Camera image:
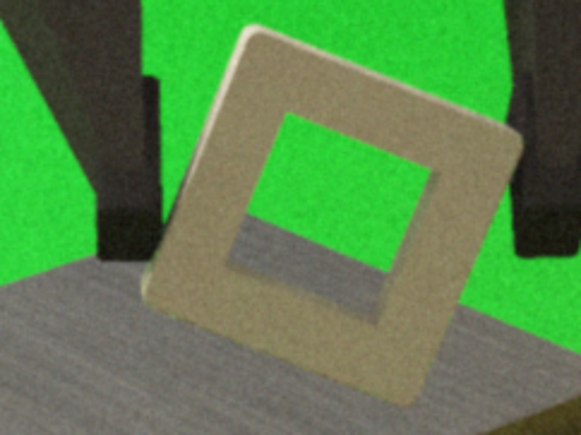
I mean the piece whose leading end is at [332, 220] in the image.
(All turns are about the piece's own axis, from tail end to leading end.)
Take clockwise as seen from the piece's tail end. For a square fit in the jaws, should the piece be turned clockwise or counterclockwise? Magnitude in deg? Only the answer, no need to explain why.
Clockwise, 22°
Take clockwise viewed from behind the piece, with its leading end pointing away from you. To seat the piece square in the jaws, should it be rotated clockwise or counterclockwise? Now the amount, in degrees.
Clockwise, 22°
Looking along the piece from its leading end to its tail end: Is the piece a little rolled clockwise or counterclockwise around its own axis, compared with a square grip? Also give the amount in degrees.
Clockwise, 22°
